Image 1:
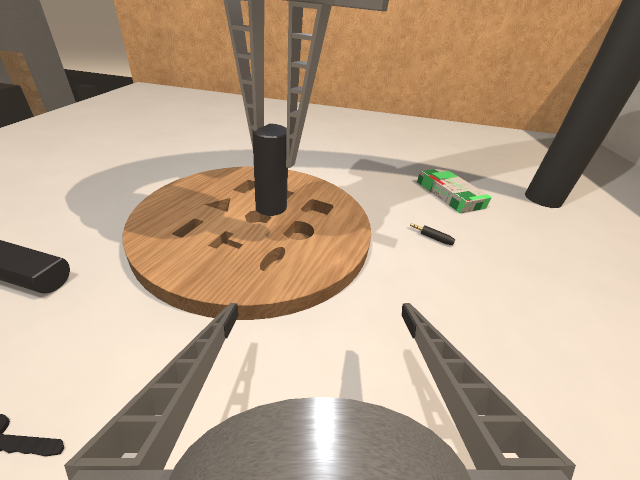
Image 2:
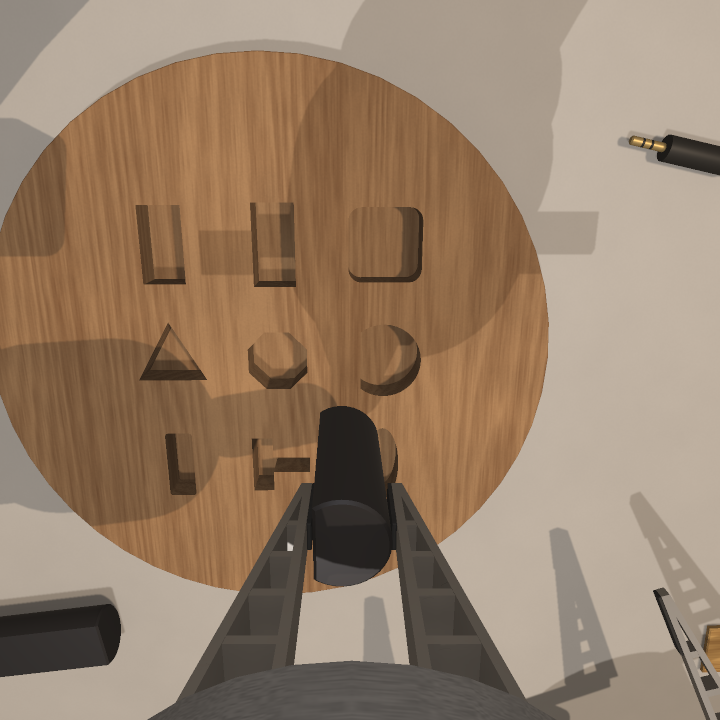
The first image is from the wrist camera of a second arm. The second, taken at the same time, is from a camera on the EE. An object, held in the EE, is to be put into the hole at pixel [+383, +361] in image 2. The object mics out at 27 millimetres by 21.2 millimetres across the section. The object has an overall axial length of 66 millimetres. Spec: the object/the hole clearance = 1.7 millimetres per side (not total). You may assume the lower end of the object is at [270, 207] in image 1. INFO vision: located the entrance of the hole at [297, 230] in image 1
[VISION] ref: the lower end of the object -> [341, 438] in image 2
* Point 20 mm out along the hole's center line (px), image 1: [299, 211]
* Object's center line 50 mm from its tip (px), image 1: [270, 150]
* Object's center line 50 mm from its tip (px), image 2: [341, 513]
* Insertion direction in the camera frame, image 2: [-0.01, -0.29, 0.96]
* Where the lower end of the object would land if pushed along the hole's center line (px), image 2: [342, 409]
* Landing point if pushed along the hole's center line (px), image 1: [270, 236]
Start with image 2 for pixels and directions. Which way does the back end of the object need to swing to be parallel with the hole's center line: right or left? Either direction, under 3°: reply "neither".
neither
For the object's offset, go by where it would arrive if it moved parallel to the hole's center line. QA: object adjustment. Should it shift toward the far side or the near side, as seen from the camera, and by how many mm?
Near side, 19.7 mm
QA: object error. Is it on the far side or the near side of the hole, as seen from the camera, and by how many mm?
Far side, 19.7 mm
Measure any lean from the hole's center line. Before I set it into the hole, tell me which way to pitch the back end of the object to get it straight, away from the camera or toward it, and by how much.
Toward the camera by 2°
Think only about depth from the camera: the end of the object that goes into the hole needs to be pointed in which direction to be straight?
Away from the camera
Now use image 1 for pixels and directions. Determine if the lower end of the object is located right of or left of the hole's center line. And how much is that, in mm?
Left, 24.6 mm
